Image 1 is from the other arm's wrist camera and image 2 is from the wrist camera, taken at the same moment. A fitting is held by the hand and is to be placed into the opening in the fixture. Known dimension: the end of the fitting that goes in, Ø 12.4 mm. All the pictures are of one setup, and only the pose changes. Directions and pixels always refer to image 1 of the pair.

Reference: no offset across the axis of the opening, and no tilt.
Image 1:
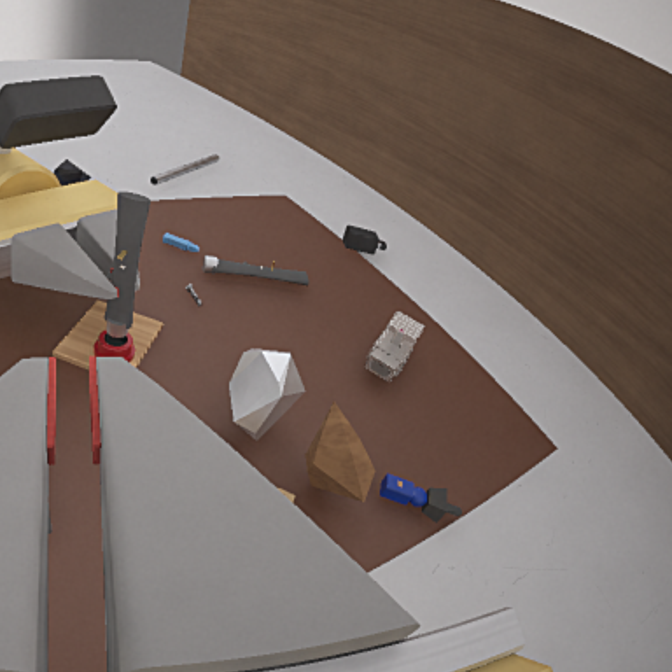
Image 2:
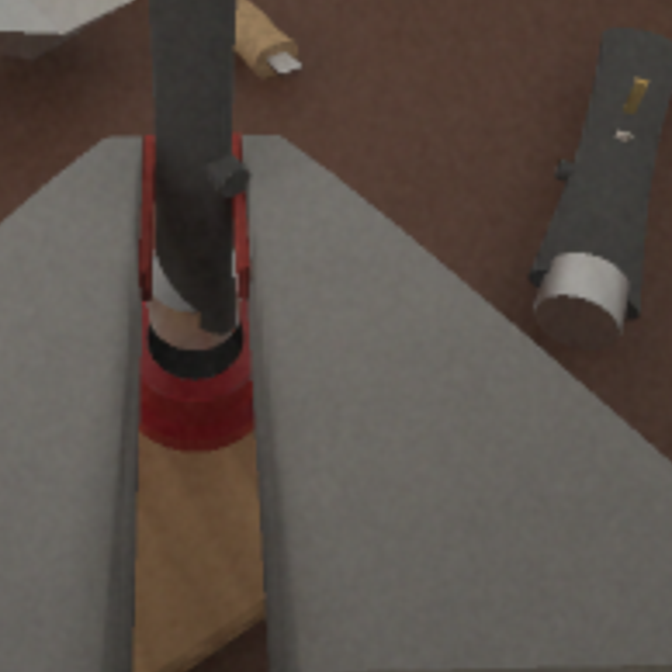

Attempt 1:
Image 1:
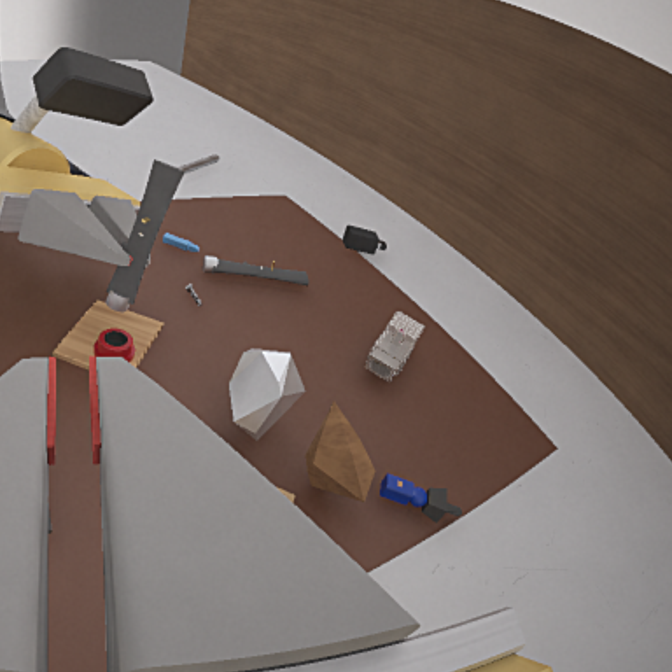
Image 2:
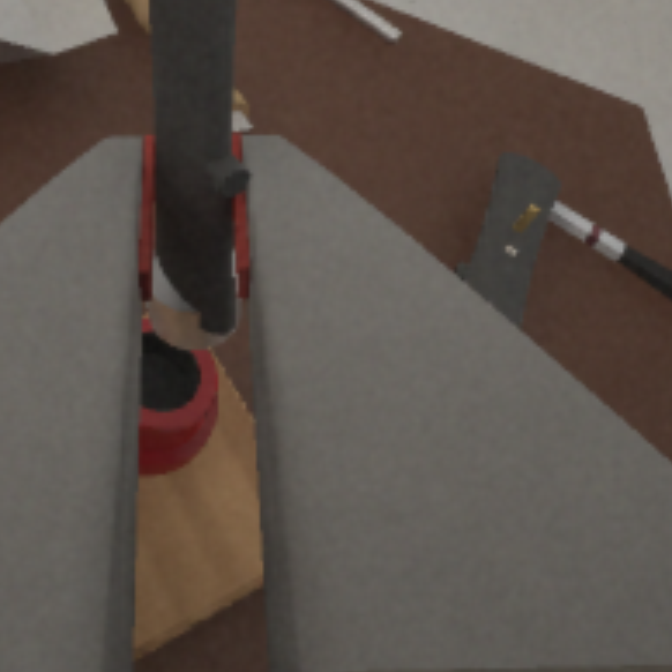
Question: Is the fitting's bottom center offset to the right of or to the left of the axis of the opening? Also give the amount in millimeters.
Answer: left, 2 mm
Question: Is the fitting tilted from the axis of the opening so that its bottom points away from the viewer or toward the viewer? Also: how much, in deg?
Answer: toward, 11 degrees
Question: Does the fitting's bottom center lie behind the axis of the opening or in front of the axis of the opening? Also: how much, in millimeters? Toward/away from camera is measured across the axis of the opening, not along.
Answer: behind, 2 mm
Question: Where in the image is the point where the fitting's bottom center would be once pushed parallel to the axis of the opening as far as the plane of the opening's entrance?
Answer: (112, 335)

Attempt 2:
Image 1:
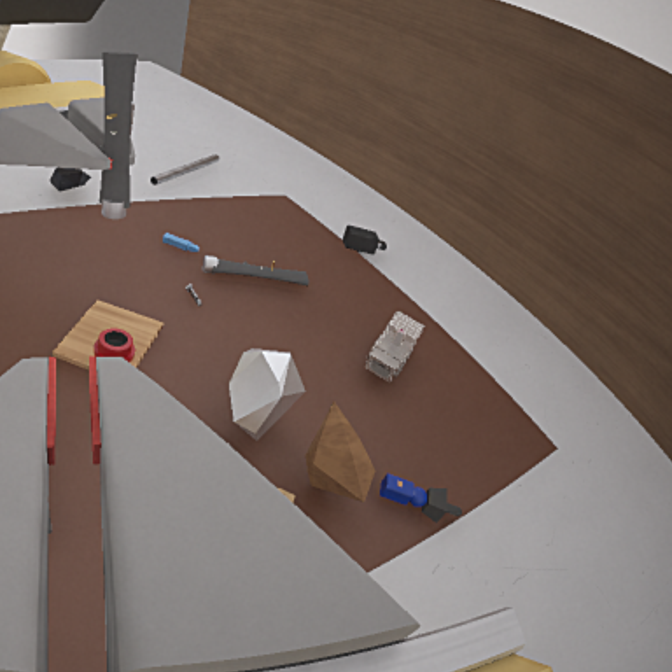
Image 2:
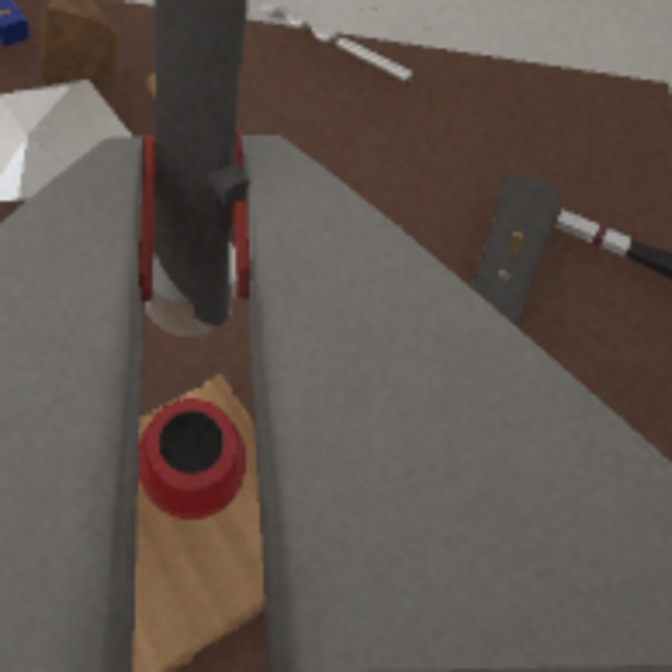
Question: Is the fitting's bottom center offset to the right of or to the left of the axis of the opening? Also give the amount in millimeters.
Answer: left, 9 mm
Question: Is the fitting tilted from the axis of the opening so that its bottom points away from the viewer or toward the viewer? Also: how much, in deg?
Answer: toward, 2 degrees
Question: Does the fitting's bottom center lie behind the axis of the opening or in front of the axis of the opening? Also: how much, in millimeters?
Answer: behind, 10 mm
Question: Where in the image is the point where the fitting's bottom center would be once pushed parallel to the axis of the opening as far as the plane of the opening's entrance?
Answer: (102, 325)

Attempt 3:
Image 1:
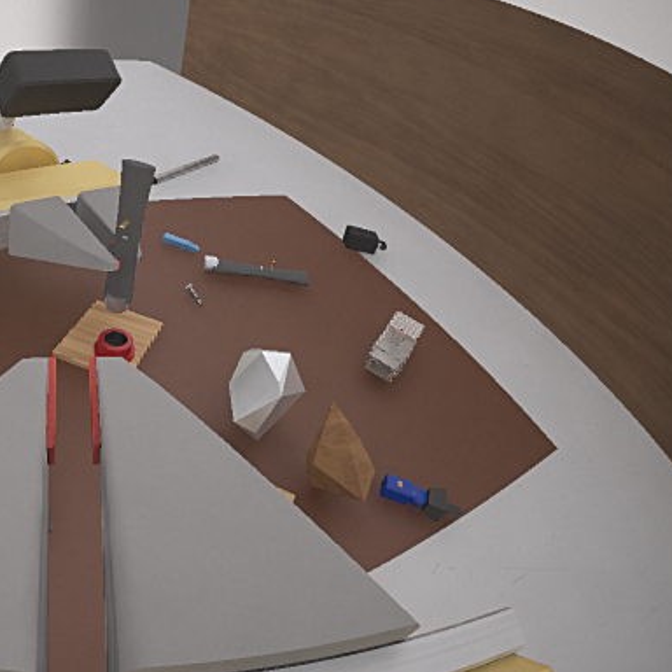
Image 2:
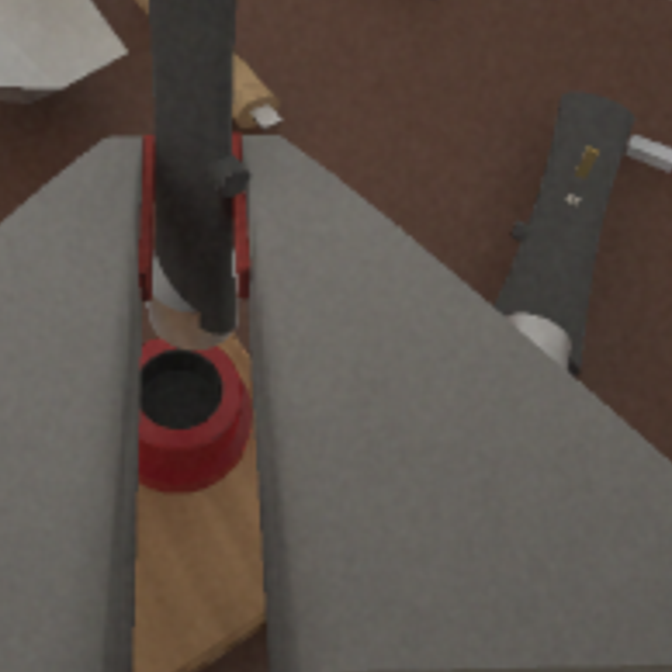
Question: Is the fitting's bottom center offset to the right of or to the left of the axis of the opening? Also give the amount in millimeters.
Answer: left, 2 mm
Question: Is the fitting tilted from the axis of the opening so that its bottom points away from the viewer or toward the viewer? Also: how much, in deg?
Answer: toward, 1 degree
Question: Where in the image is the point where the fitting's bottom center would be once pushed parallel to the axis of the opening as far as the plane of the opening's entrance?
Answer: (111, 338)

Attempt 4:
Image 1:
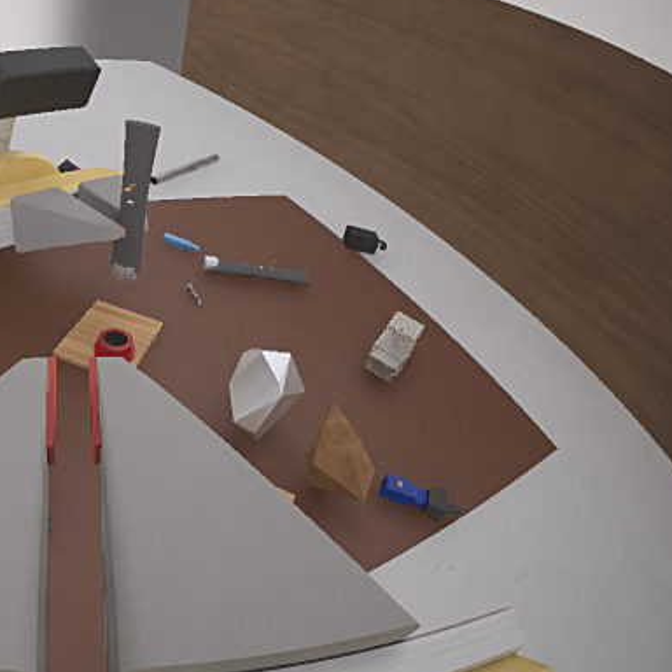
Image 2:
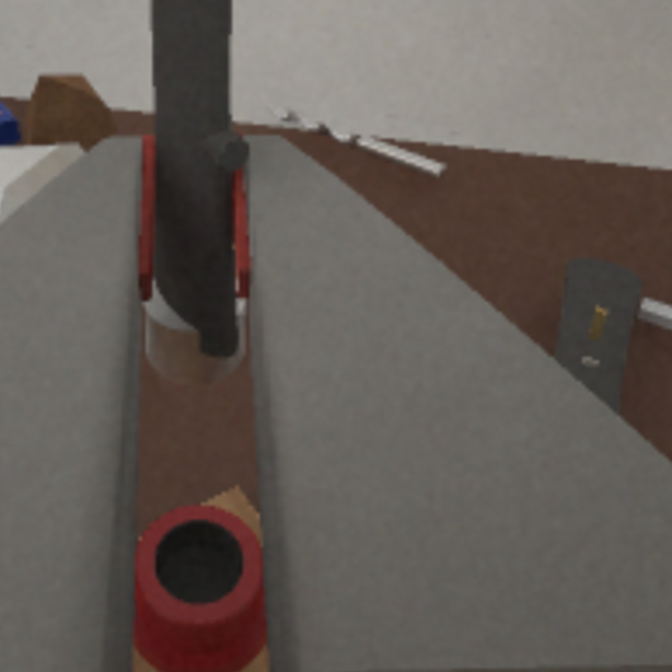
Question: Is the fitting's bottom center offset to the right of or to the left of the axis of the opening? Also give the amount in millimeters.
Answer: 0 mm
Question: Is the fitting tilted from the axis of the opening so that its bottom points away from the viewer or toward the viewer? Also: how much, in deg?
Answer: 0 degrees
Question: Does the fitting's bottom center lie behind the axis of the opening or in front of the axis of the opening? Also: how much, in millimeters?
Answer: 0 mm
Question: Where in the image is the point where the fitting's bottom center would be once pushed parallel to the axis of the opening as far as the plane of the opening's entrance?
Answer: (115, 338)
